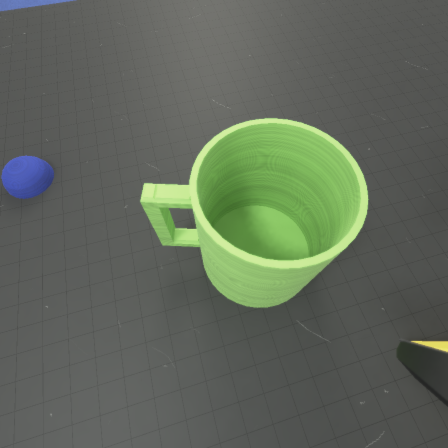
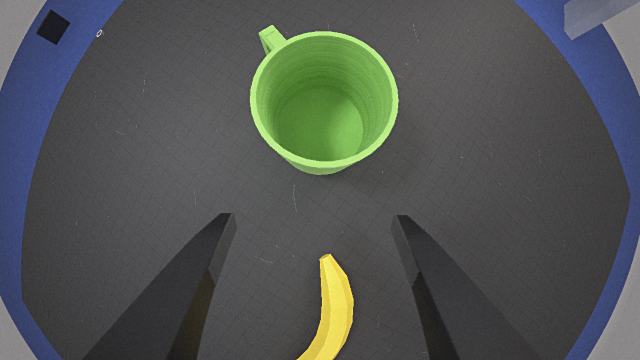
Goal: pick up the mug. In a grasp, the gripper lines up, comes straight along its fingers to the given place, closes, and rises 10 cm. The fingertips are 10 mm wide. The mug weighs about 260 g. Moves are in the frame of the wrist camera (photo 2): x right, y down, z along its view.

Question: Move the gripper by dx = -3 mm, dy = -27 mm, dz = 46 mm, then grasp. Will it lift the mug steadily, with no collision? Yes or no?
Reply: No
